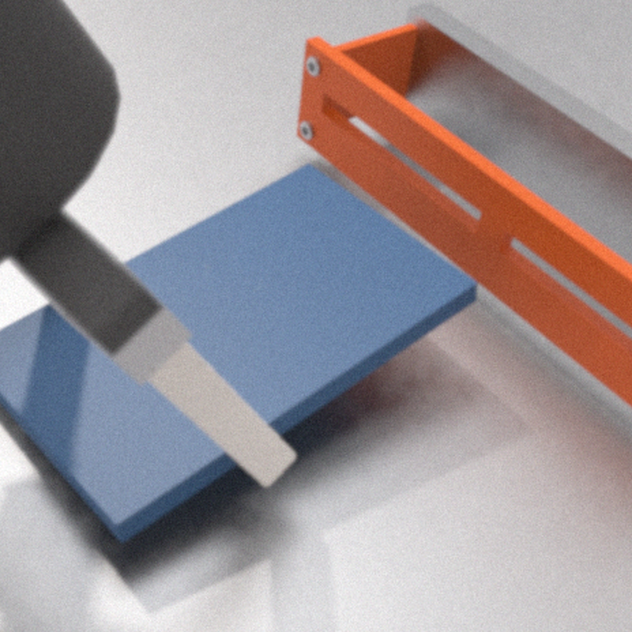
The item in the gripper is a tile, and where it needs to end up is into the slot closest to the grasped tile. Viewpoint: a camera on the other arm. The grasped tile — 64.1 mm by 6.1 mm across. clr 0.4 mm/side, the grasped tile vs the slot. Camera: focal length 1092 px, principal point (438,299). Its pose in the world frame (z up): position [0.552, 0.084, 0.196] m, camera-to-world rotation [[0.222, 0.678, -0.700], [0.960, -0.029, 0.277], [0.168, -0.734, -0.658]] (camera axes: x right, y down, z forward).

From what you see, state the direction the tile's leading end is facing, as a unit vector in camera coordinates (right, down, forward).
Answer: [0.72, -0.48, 0.50]
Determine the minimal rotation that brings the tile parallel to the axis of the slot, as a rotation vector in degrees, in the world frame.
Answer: [-7, -4, -1]
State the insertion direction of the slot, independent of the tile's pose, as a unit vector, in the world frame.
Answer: [-0.51, 0.86, 0.00]
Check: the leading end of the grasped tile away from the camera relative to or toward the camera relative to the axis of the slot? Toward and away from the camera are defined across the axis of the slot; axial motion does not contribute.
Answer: Toward
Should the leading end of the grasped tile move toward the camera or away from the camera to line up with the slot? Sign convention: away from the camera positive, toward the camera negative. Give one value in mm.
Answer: 13.5
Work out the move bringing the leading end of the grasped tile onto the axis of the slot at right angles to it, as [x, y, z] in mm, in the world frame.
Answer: [-18.0, -10.5, 0.8]
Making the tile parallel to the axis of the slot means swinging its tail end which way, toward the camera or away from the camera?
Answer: Toward
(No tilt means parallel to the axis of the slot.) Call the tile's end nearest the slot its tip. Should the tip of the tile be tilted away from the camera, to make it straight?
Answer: Yes
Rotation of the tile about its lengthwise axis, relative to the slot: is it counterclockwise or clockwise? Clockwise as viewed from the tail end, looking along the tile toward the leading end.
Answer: Counterclockwise
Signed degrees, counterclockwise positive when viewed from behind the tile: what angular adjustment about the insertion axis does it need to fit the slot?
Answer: -4.5
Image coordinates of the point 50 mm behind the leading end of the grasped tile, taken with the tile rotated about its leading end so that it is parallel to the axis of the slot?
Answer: (226,300)
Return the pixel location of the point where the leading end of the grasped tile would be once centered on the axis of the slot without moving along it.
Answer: (337,183)
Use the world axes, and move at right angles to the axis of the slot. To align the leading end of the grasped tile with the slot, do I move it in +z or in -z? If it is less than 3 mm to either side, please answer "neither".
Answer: neither
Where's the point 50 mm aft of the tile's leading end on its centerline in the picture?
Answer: (229,324)
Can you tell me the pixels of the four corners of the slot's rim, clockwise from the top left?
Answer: (323,92), (480,212), (475,233), (321,112)
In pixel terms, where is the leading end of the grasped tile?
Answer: (388,228)
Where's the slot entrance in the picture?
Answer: (396,159)
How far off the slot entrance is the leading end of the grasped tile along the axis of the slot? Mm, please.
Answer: 21.2 mm
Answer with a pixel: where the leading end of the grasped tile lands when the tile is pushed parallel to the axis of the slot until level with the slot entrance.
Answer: (447,202)
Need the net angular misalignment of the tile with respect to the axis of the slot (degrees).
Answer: 8.6°
